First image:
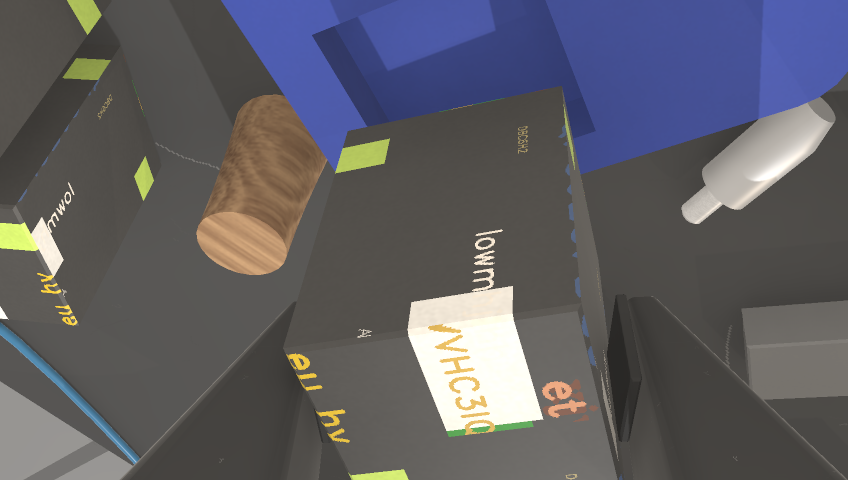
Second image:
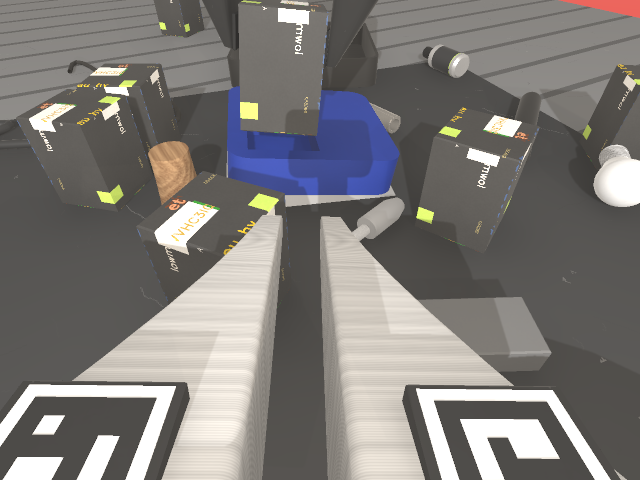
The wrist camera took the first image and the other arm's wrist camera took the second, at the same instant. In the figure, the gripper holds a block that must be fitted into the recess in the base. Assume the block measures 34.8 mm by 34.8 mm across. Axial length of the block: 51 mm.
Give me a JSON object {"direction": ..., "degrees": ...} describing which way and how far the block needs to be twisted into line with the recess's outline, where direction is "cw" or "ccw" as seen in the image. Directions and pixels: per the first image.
{"direction": "ccw", "degrees": 8}
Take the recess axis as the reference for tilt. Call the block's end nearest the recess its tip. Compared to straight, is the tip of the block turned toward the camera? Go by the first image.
No
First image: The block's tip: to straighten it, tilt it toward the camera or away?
Toward, by 6°.
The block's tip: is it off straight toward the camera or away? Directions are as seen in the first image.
Away, by 6°.
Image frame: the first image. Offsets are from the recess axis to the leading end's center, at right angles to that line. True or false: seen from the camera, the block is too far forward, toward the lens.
False
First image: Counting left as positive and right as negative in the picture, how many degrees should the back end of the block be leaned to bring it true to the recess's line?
-3°
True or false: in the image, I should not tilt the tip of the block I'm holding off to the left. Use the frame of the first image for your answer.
False
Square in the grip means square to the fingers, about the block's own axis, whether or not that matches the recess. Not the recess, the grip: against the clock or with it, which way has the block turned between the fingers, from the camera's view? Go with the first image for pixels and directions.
against
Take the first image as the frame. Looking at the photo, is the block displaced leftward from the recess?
No
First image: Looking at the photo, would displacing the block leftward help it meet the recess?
Yes
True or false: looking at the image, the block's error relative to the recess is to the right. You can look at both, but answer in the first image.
True
